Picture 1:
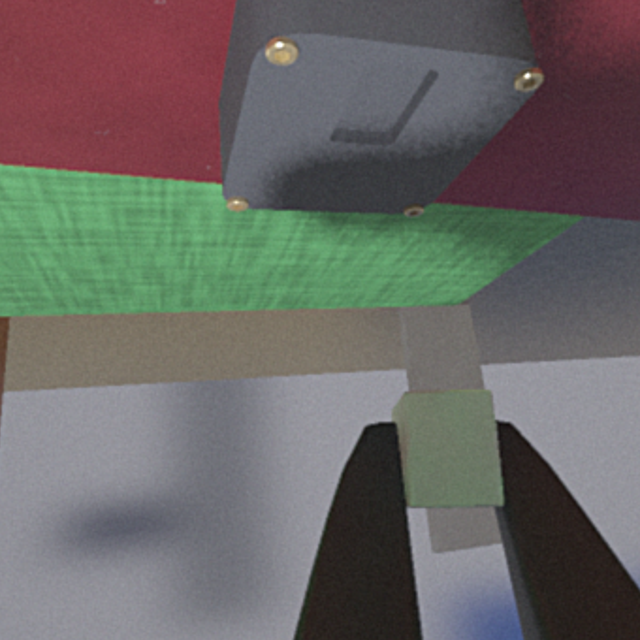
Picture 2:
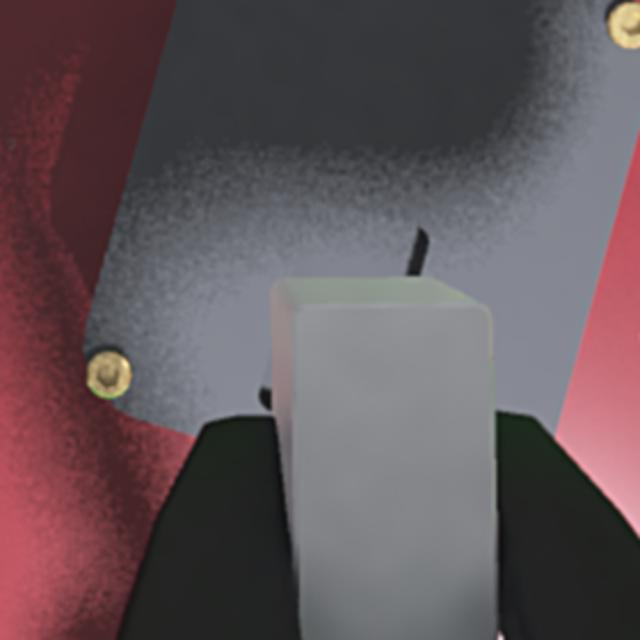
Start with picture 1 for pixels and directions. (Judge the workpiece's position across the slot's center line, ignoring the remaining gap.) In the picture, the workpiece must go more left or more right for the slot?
More left

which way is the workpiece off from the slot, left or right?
right

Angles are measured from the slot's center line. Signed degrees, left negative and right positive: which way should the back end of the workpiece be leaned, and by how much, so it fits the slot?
+5°
